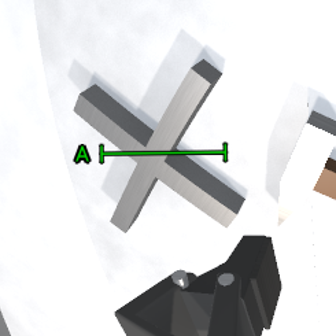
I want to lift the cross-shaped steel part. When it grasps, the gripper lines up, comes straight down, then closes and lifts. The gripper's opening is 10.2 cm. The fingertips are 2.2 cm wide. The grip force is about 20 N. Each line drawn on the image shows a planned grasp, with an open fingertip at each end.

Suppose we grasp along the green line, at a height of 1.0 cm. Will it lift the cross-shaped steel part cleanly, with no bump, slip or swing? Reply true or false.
true
